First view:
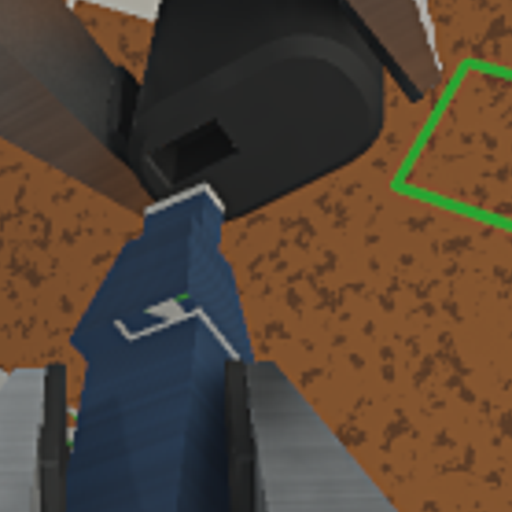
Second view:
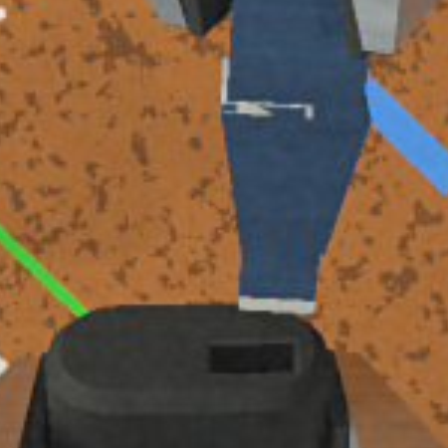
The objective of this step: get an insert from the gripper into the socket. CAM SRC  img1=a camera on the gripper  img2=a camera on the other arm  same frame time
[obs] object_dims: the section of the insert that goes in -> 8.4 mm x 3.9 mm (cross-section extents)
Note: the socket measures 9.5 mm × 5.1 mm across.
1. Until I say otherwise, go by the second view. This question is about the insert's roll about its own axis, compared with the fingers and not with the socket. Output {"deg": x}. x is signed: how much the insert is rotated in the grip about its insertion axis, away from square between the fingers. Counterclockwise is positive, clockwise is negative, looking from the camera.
{"deg": 32}

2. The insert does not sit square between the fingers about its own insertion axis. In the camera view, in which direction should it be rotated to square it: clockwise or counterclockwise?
Clockwise

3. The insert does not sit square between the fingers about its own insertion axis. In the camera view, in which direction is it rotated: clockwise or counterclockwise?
Counterclockwise

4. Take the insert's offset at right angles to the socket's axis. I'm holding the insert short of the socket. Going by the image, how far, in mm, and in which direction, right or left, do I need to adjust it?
2 mm, left

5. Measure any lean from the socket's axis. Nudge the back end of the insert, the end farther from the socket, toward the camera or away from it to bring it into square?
Toward the camera

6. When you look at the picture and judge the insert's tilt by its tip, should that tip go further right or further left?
The tip should go further right.

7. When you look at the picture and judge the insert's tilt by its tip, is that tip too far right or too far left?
The tip is too far left.

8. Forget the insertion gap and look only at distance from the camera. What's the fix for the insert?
Move it toward the camera.

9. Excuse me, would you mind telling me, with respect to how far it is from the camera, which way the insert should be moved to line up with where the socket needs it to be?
Nearer the camera

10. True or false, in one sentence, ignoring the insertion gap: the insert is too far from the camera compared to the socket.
True, it is too far from the camera.
